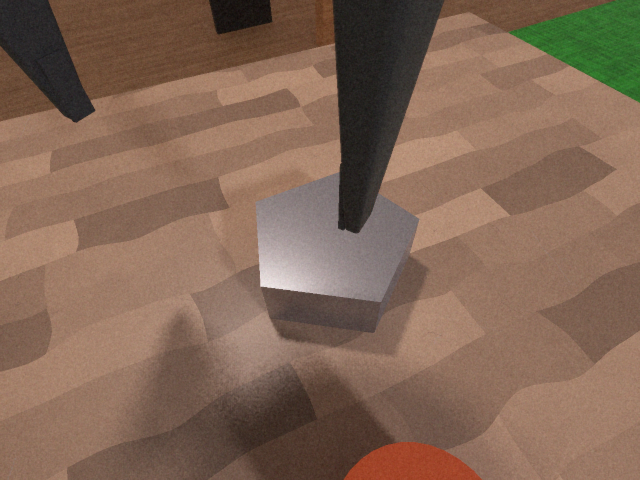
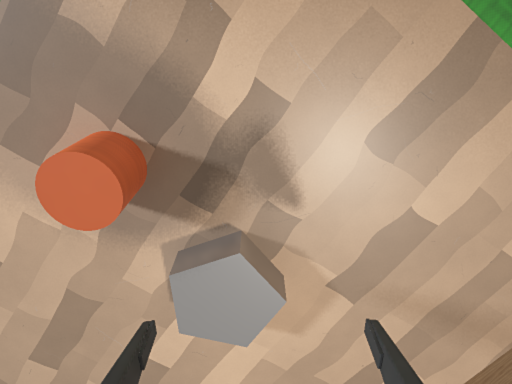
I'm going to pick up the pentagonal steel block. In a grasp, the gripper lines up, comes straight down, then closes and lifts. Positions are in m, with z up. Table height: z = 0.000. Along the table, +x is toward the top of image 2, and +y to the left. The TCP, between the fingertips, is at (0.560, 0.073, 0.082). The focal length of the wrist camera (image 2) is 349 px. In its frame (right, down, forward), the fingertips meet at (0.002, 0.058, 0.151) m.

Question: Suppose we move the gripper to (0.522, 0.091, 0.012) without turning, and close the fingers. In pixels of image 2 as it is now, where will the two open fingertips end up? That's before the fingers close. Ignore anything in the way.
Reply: (162, 289) and (299, 288)

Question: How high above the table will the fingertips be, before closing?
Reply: 0.012 m

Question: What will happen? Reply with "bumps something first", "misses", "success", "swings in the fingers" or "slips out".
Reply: success
